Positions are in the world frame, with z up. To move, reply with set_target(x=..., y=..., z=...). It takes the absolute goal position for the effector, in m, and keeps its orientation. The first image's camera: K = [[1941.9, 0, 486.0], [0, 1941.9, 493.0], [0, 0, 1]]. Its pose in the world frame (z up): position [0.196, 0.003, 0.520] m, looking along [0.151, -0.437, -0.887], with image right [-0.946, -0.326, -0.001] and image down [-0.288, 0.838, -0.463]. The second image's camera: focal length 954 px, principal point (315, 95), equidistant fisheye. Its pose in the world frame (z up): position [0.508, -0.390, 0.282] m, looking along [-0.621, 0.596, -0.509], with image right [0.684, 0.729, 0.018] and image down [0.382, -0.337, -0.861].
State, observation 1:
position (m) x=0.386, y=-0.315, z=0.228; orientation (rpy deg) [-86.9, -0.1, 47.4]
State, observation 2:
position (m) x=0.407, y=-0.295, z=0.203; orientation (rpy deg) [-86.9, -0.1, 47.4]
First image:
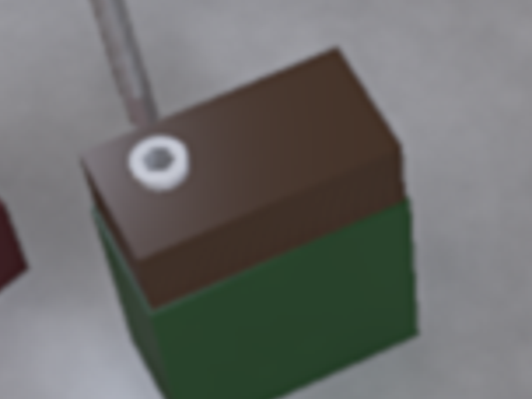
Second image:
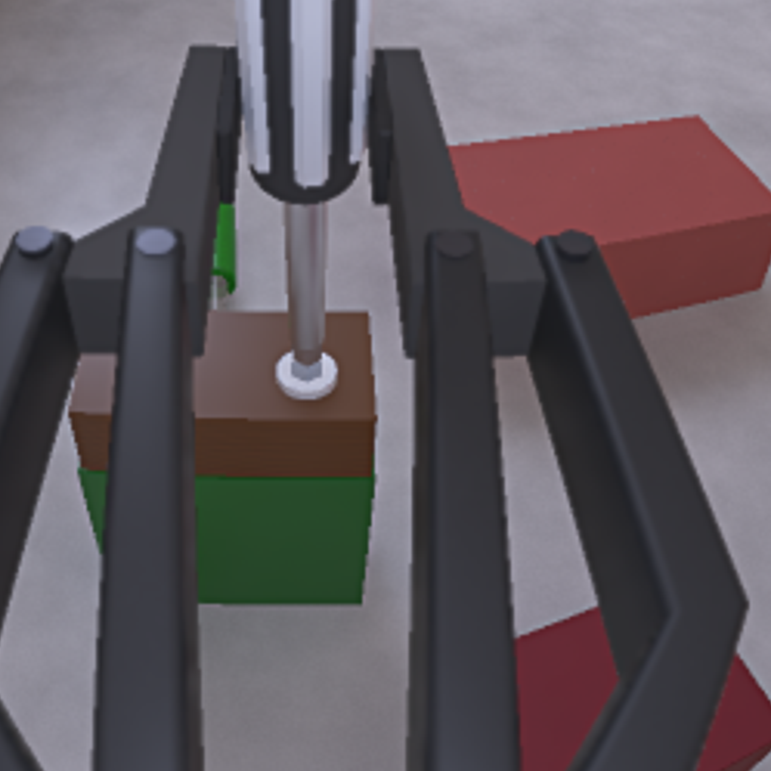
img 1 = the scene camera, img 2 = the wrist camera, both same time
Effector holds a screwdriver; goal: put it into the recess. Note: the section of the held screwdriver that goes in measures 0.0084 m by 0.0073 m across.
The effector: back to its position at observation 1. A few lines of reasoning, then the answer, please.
Now at x=0.407, y=-0.295, z=0.203
Move by x=-0.021, y=-0.020, z=0.025
x: 0.407 - 0.021 = 0.386
y: -0.295 - 0.020 = -0.315
z: 0.203 + 0.025 = 0.228
So: set_target(x=0.386, y=-0.315, z=0.228)
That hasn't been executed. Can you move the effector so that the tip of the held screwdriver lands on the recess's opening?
set_target(x=0.404, y=-0.292, z=0.192)
